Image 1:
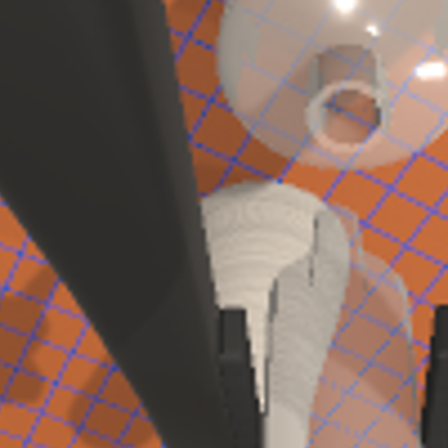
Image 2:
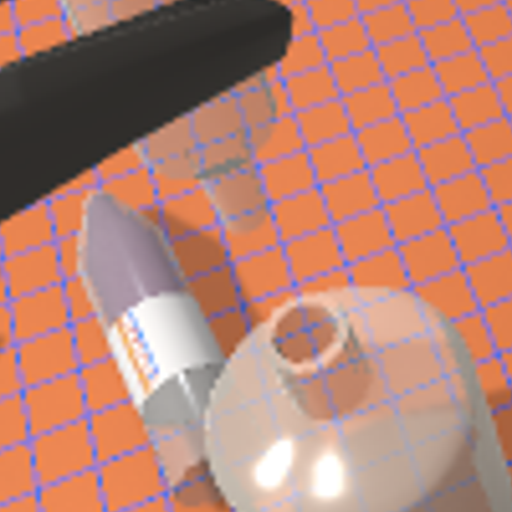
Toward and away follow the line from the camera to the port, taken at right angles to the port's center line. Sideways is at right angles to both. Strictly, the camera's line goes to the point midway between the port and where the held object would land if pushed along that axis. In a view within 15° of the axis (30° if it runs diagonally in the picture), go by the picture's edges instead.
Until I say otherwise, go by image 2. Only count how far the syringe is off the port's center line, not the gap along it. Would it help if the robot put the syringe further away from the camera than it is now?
Yes
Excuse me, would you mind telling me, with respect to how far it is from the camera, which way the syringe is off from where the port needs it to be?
Too near the camera
